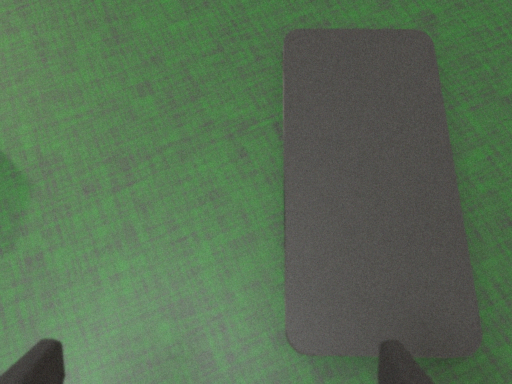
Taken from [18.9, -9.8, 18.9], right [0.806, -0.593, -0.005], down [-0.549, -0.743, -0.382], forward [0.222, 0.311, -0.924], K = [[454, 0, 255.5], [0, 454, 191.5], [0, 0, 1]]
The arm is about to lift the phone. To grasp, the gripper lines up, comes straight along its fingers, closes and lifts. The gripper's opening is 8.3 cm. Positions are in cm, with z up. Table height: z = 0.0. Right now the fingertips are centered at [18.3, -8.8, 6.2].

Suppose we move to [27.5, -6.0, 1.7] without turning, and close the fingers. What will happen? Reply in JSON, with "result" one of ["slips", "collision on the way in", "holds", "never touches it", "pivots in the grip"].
{"result": "never touches it"}

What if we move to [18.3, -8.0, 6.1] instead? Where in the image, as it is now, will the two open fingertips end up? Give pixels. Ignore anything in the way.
[51, 334] and [356, 335]

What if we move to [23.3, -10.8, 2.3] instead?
[260, 322] and [494, 323]

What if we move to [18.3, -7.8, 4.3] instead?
[72, 333] and [340, 334]

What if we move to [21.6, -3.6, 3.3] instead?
[108, 189] and [330, 189]
